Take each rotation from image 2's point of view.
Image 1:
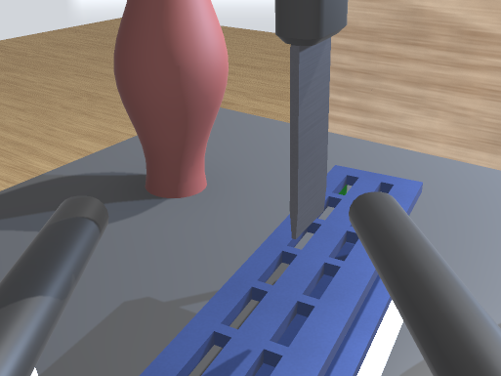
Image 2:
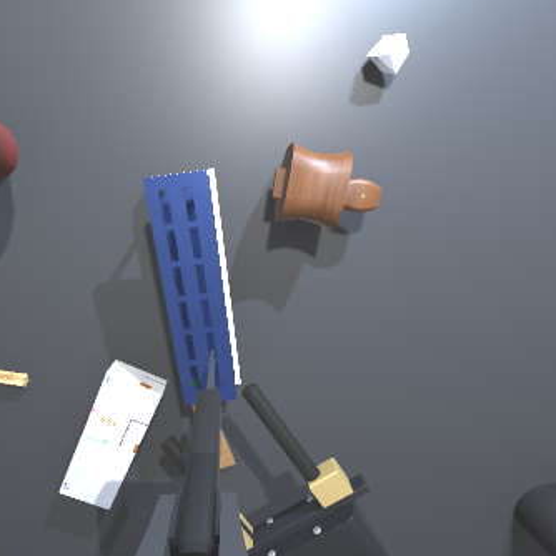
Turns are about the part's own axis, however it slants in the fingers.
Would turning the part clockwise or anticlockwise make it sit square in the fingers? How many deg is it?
0°
